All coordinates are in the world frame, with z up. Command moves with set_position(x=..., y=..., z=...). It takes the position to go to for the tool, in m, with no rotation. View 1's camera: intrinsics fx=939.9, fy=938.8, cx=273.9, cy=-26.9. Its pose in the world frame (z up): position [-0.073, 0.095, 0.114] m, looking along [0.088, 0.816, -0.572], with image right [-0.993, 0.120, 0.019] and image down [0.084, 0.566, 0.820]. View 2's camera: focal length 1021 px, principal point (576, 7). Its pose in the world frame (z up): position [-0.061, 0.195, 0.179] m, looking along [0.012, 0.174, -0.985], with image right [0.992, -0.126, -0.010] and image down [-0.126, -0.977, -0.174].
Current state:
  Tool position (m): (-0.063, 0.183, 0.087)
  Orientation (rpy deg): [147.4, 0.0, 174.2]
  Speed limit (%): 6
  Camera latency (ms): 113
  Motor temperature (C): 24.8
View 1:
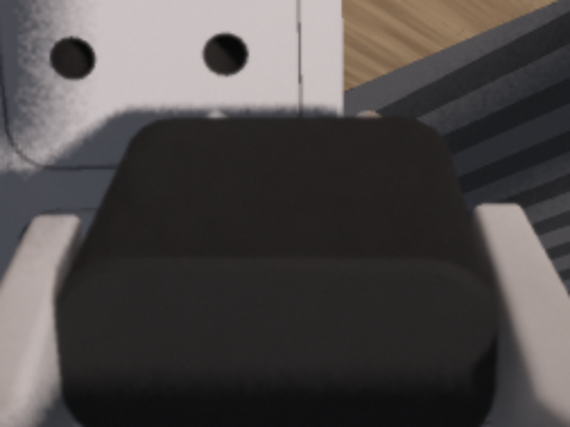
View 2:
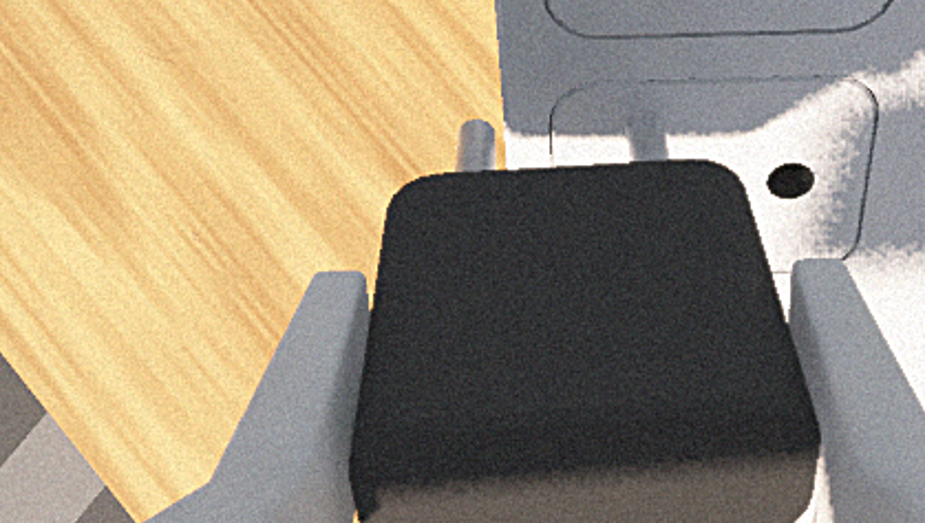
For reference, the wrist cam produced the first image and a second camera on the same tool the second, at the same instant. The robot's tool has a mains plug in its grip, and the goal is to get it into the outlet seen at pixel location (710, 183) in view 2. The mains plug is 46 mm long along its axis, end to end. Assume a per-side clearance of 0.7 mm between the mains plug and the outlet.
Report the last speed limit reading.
6%
